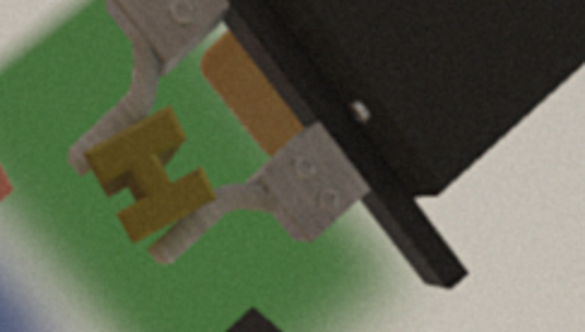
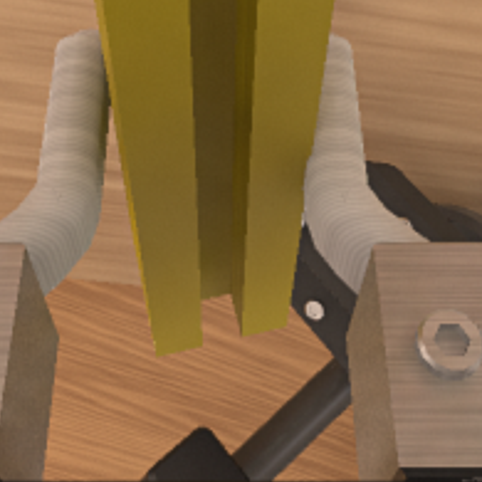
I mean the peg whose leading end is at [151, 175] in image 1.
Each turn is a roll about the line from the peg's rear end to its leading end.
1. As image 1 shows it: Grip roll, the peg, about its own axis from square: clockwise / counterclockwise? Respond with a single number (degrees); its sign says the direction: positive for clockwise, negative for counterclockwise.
14
